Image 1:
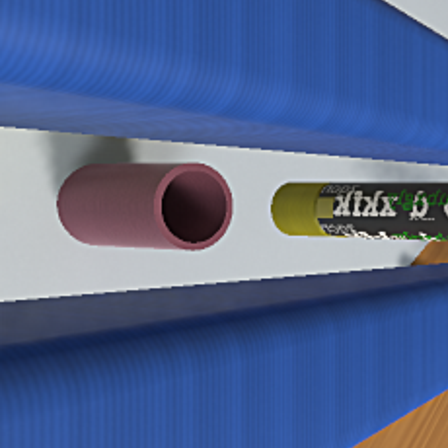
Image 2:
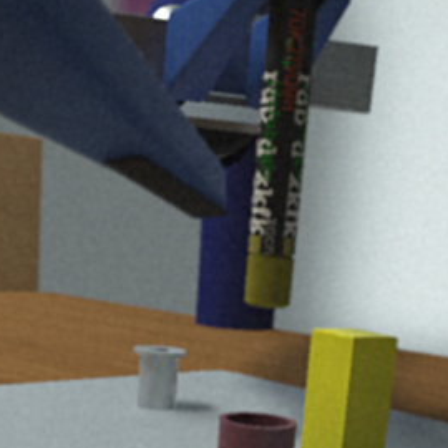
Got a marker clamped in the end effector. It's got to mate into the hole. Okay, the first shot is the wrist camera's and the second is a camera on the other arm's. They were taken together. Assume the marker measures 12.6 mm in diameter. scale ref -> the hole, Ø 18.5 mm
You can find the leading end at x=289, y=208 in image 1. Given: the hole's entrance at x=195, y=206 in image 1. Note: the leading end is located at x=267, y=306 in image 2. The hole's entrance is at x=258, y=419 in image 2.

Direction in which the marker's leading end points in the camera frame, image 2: [-0.08, 0.97, 0.25]
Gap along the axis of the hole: 3.2 cm
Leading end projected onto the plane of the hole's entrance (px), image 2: x=257, y=418
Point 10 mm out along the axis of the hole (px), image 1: x=224, y=207
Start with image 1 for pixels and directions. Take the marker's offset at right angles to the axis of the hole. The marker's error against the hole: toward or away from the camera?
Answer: Toward
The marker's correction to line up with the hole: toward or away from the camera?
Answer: Away
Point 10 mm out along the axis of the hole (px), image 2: x=261, y=385
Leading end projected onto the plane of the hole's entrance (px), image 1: x=190, y=206
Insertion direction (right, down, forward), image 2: [-0.07, 0.97, 0.25]
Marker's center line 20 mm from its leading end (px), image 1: x=357, y=209
